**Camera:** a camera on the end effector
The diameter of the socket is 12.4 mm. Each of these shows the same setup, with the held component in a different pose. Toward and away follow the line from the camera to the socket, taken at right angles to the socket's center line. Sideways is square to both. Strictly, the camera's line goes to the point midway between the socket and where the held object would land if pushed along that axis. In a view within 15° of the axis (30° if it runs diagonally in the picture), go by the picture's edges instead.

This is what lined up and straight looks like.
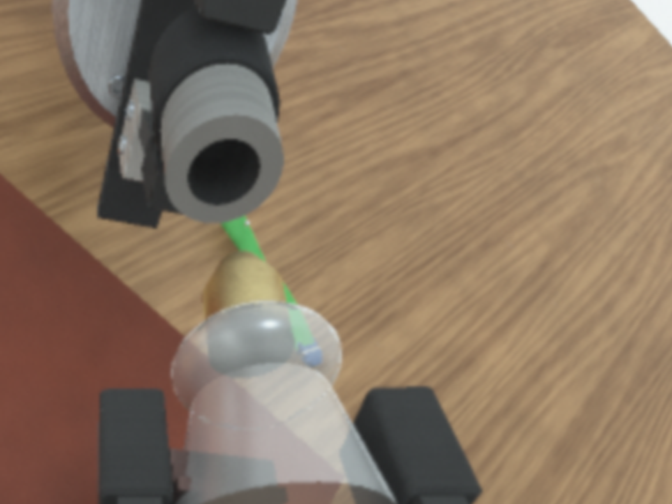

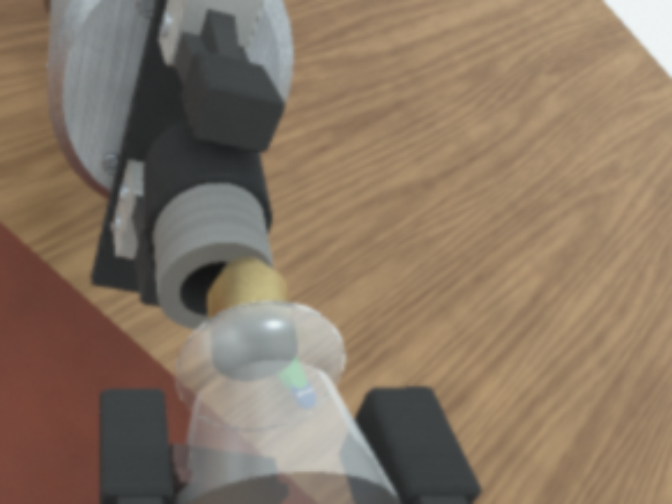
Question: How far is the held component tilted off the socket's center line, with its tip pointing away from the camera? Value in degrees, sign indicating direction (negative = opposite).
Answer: 3
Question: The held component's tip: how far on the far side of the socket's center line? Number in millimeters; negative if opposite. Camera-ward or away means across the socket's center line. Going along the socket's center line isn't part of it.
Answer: -7.7
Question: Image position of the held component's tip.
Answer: (243, 274)

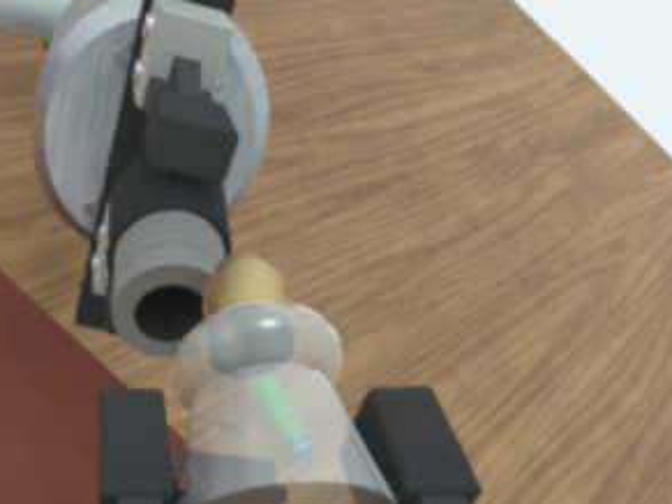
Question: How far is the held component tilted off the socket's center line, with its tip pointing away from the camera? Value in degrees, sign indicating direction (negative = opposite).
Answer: -6
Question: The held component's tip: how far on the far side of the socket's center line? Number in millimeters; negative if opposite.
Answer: -8.5
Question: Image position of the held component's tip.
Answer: (238, 268)

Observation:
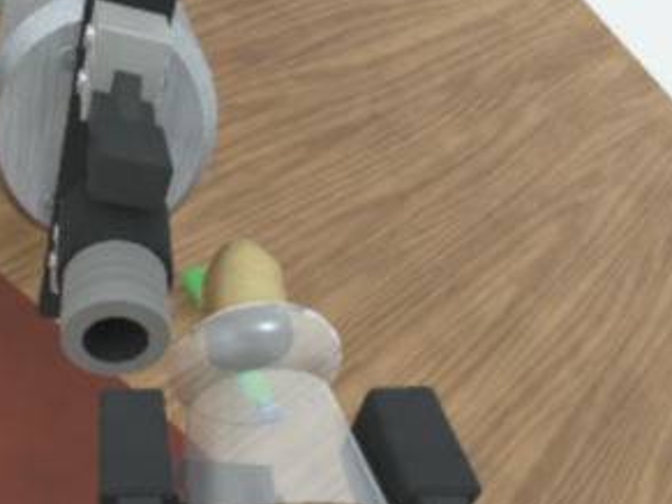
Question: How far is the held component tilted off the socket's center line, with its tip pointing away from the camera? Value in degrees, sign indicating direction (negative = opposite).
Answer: -6
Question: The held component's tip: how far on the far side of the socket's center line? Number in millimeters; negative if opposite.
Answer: -18.1
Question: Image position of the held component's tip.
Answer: (236, 255)

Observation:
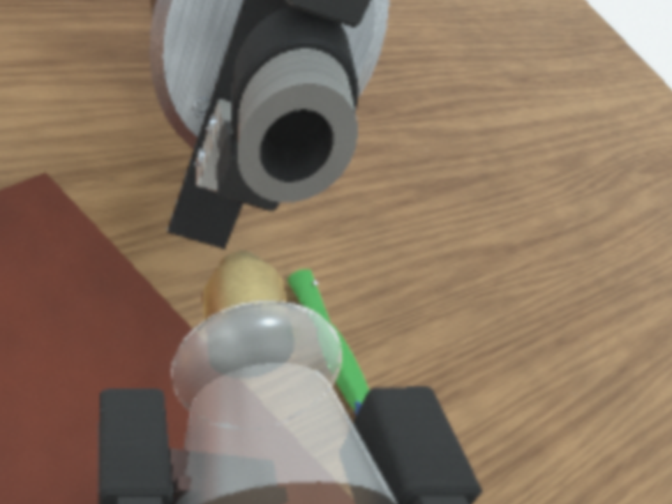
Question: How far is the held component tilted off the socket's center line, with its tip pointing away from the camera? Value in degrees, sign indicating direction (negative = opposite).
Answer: -9
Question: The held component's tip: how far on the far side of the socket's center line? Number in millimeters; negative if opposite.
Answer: 2.3
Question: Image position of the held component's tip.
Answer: (238, 268)

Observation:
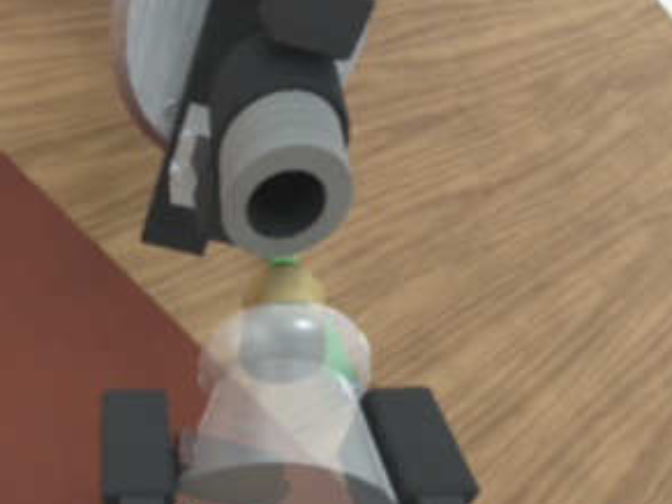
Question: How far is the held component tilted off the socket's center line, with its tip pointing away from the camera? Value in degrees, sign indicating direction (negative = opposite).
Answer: 4
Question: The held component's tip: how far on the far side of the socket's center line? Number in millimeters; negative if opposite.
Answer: 3.8
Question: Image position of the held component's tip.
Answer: (283, 278)

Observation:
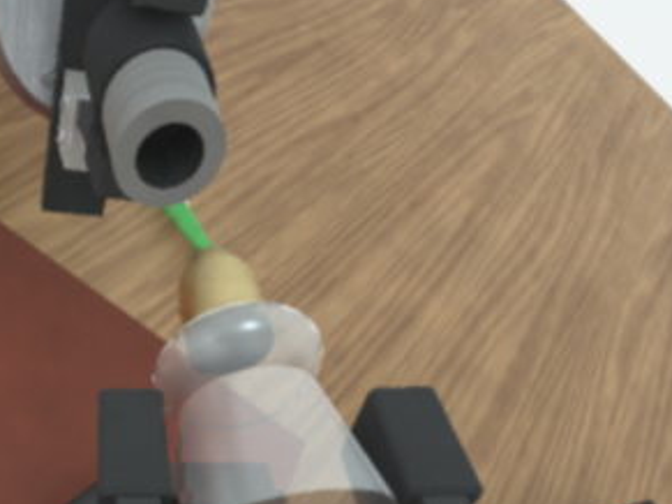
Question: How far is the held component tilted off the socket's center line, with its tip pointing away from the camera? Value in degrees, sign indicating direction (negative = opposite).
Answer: -2
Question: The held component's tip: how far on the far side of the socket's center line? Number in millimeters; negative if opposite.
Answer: -1.2
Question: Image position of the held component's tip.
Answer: (207, 263)

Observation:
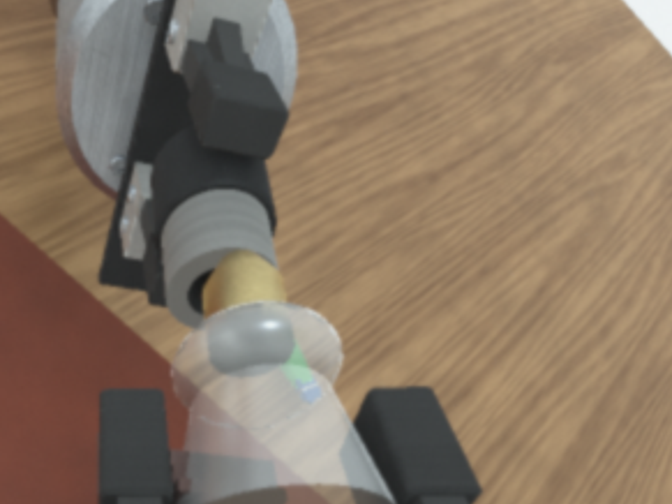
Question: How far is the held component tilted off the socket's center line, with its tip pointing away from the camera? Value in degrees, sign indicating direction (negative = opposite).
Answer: 0
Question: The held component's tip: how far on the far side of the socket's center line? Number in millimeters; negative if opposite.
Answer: -12.8
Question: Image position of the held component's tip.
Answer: (238, 266)
